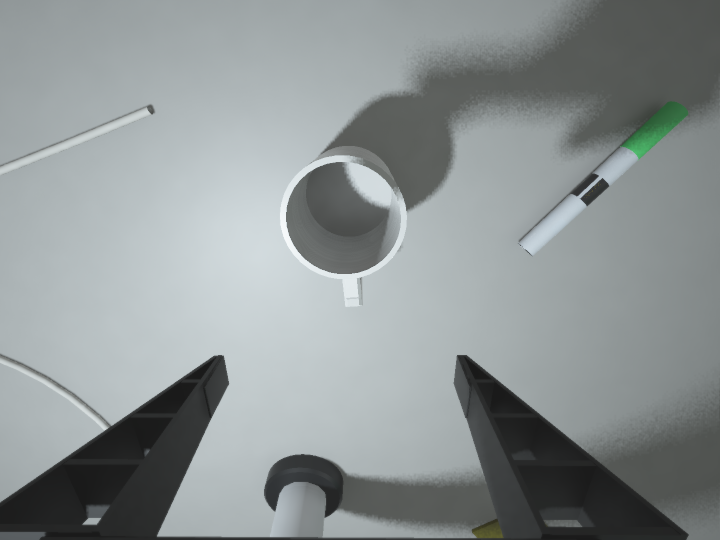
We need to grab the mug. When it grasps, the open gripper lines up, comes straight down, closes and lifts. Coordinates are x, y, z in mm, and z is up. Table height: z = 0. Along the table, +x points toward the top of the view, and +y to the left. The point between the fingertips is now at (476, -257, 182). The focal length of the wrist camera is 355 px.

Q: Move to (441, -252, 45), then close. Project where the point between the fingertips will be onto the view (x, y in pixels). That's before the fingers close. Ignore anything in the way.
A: (346, 291)

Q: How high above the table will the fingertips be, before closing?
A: 45 mm

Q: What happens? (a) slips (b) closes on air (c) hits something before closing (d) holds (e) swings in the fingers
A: d

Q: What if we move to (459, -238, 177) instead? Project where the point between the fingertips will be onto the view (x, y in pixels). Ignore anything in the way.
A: (296, 394)

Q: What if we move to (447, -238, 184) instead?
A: (295, 432)

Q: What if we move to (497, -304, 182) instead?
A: (473, 321)

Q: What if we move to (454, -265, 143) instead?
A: (363, 355)

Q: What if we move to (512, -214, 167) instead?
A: (227, 266)

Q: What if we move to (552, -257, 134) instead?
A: (343, 149)

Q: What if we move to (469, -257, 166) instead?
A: (343, 359)

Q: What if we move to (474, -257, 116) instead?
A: (347, 294)
